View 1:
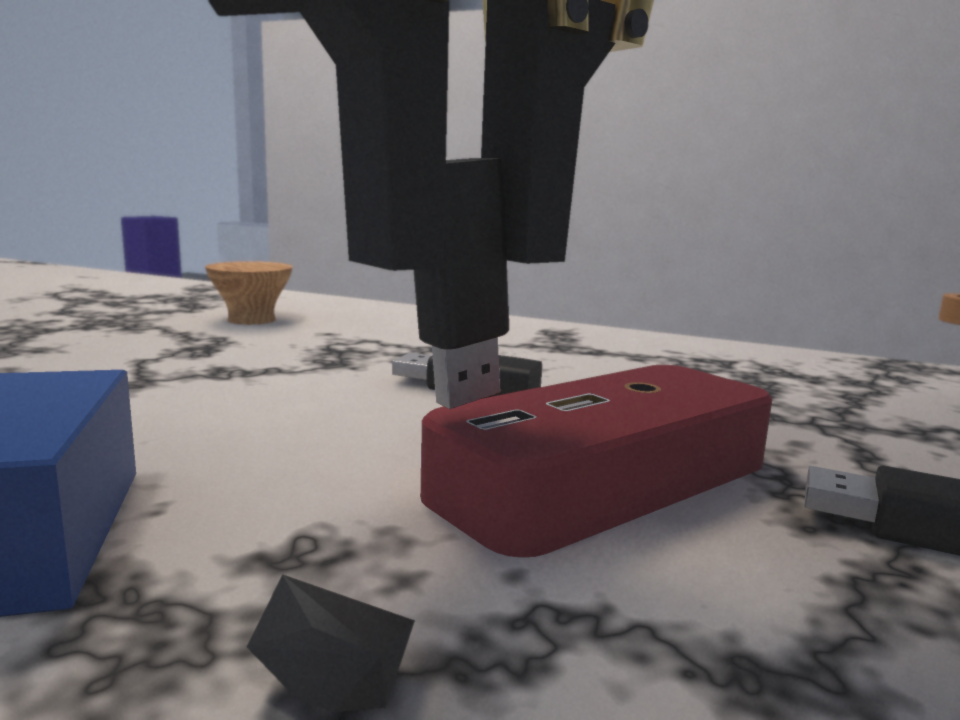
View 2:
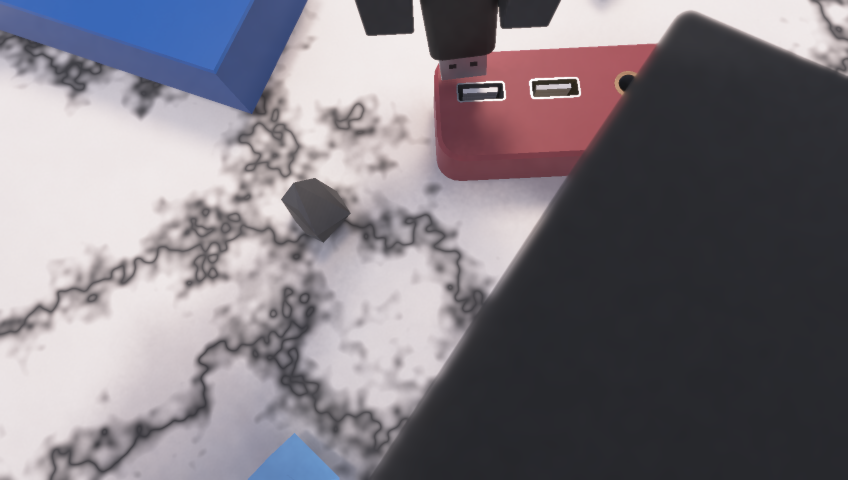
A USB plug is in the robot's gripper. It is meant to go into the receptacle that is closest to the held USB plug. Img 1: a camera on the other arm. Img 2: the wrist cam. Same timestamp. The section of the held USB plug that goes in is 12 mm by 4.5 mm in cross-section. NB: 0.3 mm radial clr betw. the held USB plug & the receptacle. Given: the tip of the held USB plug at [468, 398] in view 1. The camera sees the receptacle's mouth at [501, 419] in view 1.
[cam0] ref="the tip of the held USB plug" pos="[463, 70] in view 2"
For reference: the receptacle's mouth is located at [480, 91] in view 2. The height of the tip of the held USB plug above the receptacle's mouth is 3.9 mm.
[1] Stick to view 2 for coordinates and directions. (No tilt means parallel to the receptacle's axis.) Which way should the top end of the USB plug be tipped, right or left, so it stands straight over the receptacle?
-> It should be tipped right.
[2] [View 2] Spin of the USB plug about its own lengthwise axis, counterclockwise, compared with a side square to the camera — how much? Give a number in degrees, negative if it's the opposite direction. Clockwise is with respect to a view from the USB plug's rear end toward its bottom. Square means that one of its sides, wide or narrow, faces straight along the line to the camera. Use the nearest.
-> 1
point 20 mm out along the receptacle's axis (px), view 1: [506, 314]
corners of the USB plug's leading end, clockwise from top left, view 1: [435, 403], [486, 386], [501, 392], [449, 410]
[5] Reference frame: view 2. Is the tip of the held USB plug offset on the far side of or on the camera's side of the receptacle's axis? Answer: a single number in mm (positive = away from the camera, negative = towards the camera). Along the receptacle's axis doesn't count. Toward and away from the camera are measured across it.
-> 2.9
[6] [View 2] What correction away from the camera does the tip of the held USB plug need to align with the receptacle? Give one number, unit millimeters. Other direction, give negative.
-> -2.9
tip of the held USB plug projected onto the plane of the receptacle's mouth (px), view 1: [468, 417]
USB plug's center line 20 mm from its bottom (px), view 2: [460, 15]
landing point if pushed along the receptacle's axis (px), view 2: [462, 79]
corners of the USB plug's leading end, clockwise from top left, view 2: [440, 66], [485, 60], [486, 75], [441, 81]
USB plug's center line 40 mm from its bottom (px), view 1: [455, 178]
